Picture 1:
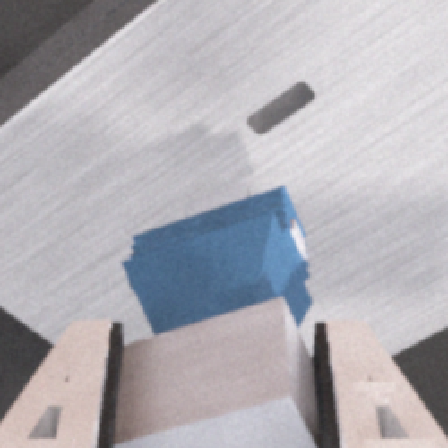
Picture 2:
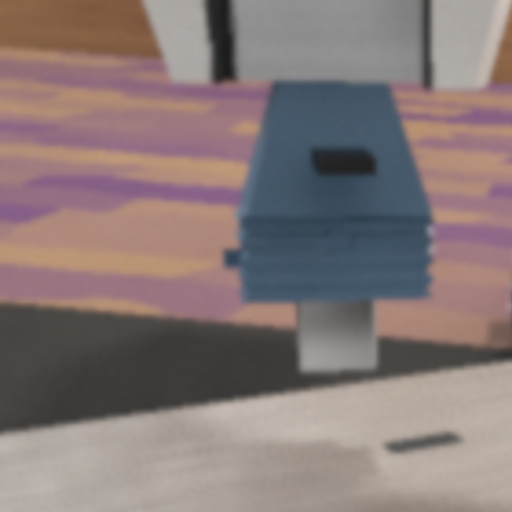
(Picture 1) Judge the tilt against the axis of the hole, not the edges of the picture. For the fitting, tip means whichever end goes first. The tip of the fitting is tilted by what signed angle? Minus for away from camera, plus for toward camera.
-4°
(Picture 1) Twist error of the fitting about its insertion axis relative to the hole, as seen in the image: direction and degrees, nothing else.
clockwise 17°
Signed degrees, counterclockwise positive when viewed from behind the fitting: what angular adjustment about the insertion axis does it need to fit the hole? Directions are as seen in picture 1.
+17
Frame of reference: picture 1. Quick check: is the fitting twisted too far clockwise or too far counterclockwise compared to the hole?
clockwise
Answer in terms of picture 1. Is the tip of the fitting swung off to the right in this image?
Yes.
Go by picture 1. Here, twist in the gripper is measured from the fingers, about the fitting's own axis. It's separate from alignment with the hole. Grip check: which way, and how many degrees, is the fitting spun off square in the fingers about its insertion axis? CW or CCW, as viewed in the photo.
CCW 22°
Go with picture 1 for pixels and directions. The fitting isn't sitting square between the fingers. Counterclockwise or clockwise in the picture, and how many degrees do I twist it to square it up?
Clockwise, 22°
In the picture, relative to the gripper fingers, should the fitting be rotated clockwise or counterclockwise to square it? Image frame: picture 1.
It should be rotated clockwise.
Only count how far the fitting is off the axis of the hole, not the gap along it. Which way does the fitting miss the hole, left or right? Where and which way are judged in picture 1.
left
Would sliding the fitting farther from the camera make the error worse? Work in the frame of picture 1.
Yes
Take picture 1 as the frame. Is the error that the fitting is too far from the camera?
Yes
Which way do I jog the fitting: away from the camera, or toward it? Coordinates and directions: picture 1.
toward
